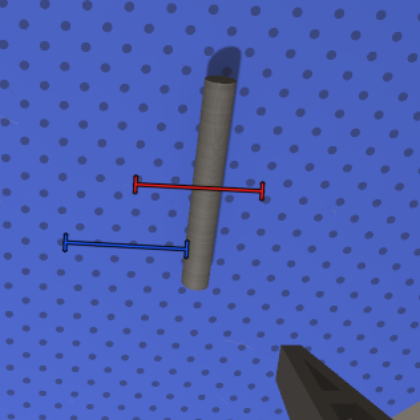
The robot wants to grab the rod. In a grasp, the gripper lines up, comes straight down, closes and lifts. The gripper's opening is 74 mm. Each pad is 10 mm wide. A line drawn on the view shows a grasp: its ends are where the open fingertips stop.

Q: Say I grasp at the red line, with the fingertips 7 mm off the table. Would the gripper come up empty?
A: No.
